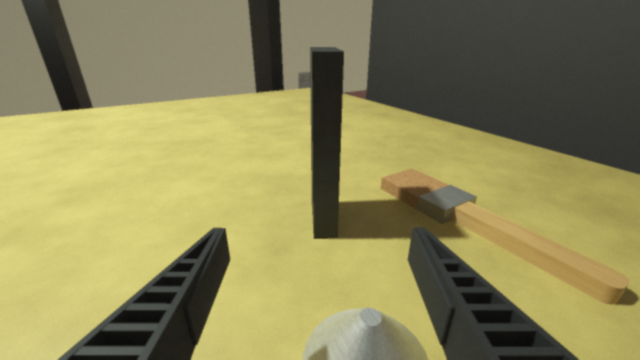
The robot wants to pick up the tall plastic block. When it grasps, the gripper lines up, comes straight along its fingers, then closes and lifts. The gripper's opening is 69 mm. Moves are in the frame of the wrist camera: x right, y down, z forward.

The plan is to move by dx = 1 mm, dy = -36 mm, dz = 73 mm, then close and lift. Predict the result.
The fingers miss it, and close on air.
